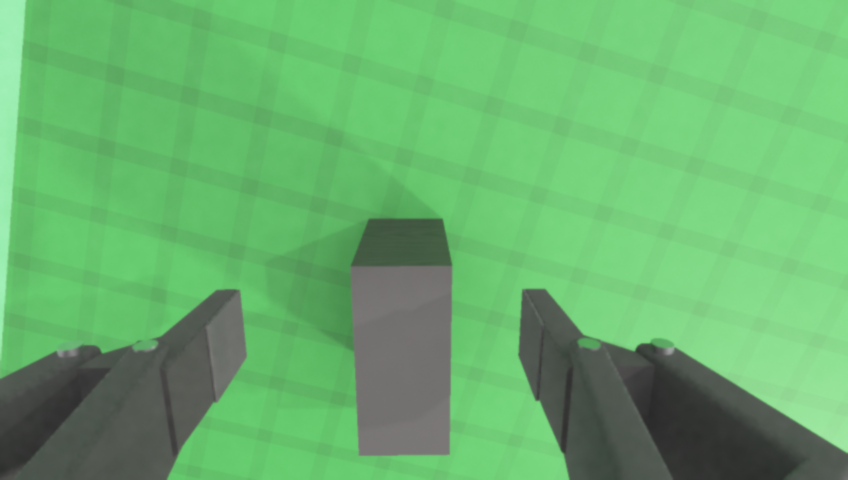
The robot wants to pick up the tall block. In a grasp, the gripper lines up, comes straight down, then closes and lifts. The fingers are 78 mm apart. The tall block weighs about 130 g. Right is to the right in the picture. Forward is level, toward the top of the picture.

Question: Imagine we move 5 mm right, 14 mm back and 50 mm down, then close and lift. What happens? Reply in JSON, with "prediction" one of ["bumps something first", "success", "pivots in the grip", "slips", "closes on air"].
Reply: {"prediction": "success"}
